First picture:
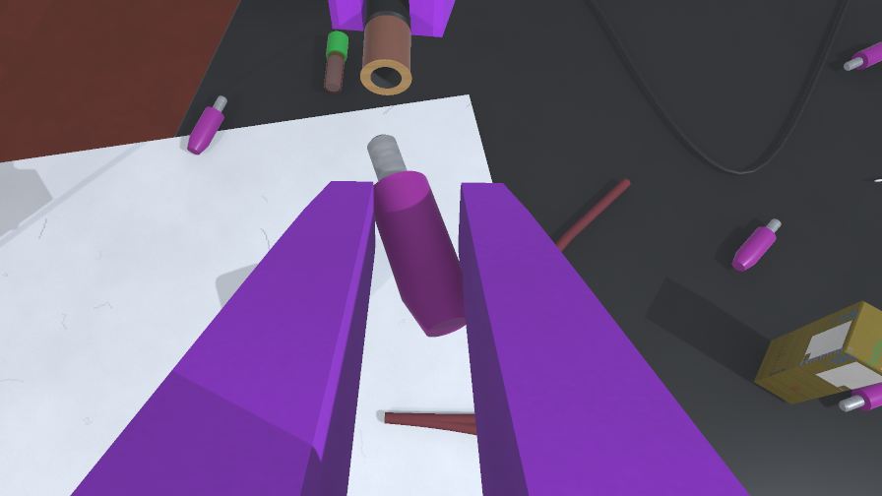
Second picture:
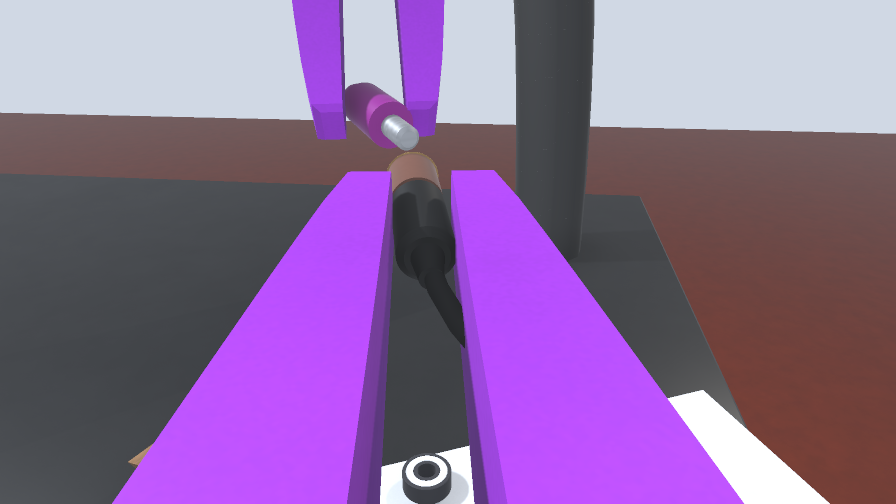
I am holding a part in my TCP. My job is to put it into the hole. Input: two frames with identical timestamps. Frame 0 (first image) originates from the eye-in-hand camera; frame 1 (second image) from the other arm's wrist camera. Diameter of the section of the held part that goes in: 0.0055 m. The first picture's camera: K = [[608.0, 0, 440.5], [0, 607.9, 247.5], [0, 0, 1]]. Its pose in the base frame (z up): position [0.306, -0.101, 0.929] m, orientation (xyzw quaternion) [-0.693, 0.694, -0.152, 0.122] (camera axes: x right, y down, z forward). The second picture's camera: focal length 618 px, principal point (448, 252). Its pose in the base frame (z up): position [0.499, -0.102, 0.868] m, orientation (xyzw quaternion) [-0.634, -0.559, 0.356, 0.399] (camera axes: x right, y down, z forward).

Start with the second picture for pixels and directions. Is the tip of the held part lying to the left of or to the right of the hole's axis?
right
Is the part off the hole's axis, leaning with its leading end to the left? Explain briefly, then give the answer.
Leading end at (409, 139)
30 mm back along its center line: (364, 104)
If it were straight, that would be at (401, 101)
The difference has a component of 36.1 px to the left
At about 3.88 px/mm, that's 36.1 / 3.88 = 9.3 mm
Its rear end leans asin(9.3 / 30) = 18° that way, so its leading end points to the right
Answer: no
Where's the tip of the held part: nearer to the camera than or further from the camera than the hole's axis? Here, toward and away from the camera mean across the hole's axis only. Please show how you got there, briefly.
The second picture: leading end at (409, 139), hole at (412, 176)
The first picture: leading end at (380, 141), hole at (386, 77)
Let g be the gap along the axis, d the offset away from the second picture's camera, and s the offset to the right in the second picture
s ≈ 0.8 mm
In the second picture it looks 8.1 mm out along the axis: 0.38 g - 0.92 d + 0.01 s = 8.1
In the first picture it looks 11.3 mm out along the axis: 0.74 g + 0.66 d - 0.06 s = 11.3
Solving: g = 16.9 mm, d = -1.8 mm
Answer: nearer
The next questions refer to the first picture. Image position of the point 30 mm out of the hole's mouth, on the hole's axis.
(381, 208)
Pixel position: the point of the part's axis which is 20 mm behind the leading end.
(413, 232)
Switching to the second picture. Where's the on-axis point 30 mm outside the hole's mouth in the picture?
(403, 128)
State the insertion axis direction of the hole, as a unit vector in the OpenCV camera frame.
[0.12, 0.49, -0.87]
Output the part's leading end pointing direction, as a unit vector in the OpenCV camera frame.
[0.43, 0.44, -0.79]
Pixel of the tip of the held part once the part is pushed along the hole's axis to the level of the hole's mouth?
(414, 167)
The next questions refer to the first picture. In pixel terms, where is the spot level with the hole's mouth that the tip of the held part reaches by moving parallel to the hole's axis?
(383, 71)
